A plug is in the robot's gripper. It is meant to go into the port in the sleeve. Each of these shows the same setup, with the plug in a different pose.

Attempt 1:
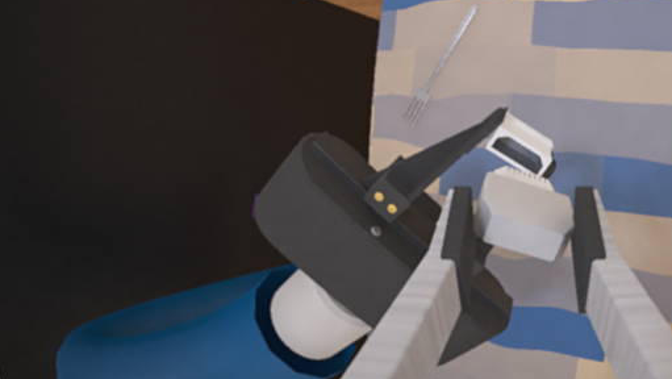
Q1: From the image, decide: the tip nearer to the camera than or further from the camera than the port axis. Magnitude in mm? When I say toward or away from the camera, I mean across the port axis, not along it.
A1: 1.1 mm further

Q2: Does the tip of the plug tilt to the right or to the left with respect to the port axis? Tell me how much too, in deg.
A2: 0°
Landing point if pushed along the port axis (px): (523, 156)

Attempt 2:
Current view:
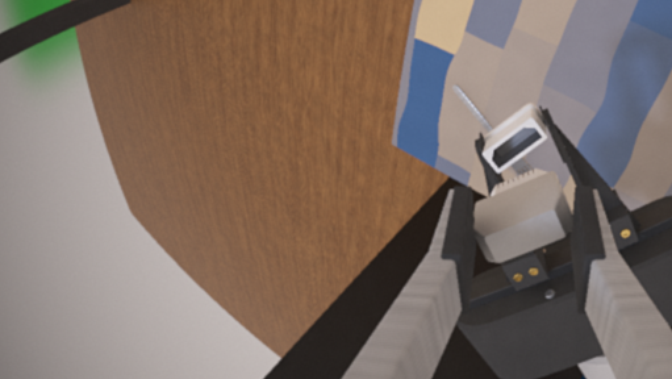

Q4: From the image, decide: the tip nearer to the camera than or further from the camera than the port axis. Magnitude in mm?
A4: 5.8 mm further

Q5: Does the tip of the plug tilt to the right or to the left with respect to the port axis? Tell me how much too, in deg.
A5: 3° left
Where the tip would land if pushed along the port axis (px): (520, 159)

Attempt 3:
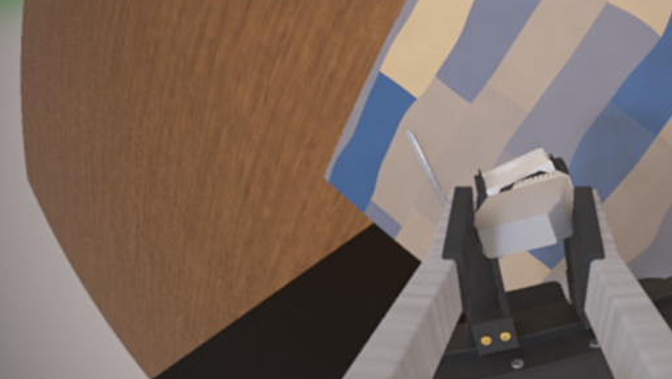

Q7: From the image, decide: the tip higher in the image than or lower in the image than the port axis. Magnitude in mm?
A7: 1.9 mm higher

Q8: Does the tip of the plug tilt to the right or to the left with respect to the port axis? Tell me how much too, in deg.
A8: 18° right
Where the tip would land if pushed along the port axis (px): (538, 183)

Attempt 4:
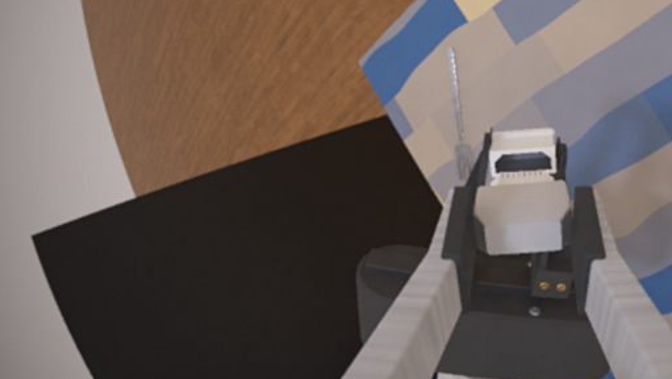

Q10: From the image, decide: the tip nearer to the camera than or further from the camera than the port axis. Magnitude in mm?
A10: 0.0 mm

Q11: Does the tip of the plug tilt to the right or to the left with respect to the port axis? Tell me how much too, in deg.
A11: 0°
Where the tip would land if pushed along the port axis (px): (522, 162)
